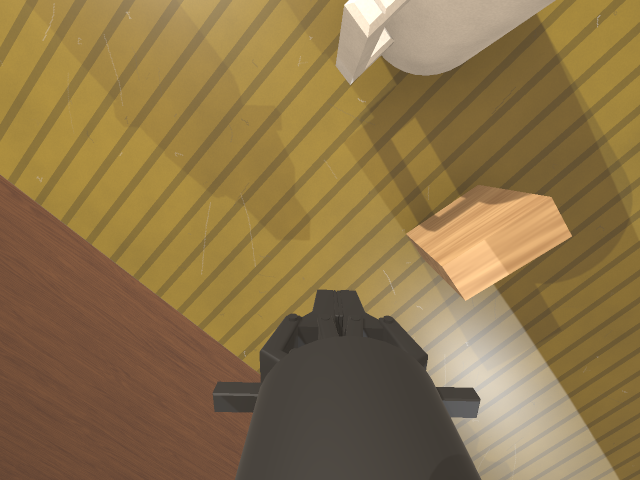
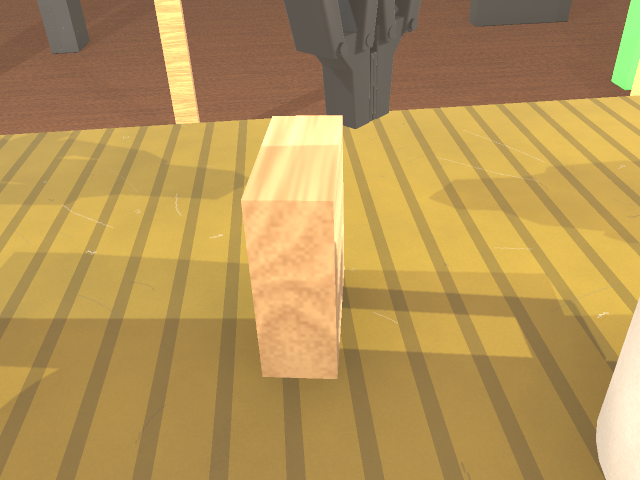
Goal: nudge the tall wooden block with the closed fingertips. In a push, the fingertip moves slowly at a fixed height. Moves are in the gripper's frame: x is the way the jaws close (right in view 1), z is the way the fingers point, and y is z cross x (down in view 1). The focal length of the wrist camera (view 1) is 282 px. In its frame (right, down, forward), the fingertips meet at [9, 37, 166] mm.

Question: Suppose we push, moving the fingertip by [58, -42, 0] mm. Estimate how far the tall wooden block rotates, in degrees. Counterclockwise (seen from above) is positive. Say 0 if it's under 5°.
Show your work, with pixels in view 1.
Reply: The push goes from [336, 302] to [444, 235].
In view 1, it goes mostly right.
The center of mass is at [472, 234]. Projected to the push's height, it's at [479, 238].
The push's line passes above the center of mass.
Pushing right, above the center of mass, turns it clockwise.
Answer: -21

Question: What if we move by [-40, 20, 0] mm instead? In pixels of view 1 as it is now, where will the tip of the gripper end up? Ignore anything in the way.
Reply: [268, 329]

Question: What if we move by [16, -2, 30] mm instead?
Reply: [356, 279]

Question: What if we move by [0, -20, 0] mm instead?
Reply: [337, 270]

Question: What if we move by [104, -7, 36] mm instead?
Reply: [481, 271]
